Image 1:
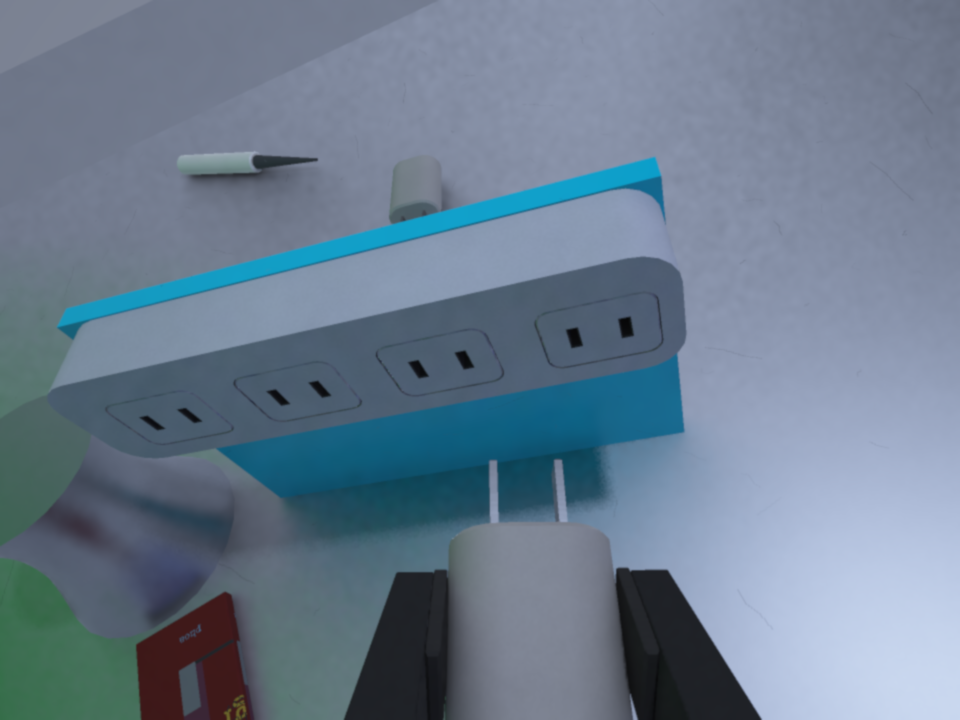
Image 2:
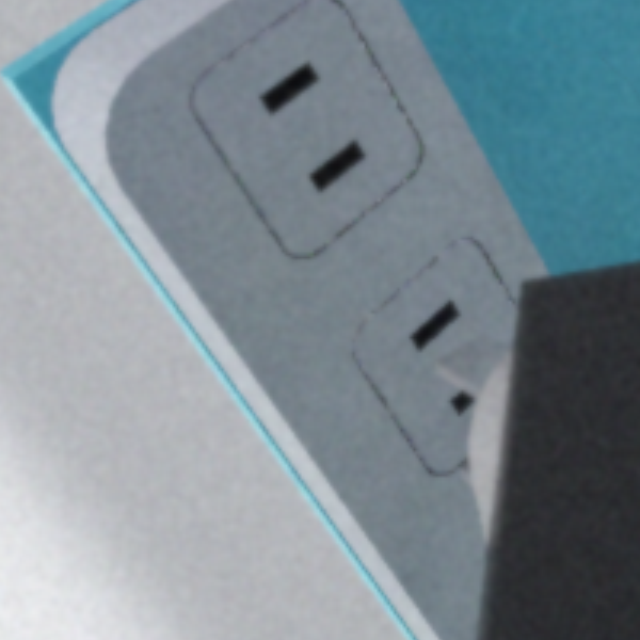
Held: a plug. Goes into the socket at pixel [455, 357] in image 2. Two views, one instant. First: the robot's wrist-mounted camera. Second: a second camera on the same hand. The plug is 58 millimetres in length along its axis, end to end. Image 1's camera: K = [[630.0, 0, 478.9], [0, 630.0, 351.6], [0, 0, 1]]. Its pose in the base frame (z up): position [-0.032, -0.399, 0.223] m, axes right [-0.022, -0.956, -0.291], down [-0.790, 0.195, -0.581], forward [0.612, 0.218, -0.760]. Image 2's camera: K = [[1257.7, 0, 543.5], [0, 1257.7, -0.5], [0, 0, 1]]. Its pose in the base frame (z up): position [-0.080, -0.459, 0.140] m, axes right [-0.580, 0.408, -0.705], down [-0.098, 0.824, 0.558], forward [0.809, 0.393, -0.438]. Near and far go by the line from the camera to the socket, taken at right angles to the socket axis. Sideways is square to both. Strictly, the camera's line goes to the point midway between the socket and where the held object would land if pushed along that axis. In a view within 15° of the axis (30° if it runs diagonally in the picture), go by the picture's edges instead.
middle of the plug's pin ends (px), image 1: (524, 465)
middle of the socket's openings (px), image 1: (441, 364)
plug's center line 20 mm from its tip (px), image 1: (530, 566)
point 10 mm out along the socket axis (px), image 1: (440, 396)
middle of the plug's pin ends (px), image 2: (471, 404)
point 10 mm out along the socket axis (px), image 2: (494, 382)
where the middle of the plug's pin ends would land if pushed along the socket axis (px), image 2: (311, 297)
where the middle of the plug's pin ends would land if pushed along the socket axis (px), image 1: (513, 318)
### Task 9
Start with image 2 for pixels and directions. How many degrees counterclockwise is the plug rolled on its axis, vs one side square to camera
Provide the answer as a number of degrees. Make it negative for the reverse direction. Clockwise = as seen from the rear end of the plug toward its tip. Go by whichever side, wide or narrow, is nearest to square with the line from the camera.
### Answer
-36
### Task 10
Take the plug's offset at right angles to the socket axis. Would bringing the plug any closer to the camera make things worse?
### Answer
Yes
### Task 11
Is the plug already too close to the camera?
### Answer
Yes
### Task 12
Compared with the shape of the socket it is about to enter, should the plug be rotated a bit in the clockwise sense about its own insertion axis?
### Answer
No
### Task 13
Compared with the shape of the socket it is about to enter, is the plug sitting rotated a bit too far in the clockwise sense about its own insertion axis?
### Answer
Yes
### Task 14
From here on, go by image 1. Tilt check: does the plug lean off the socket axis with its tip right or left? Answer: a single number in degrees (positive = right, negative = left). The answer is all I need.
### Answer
1
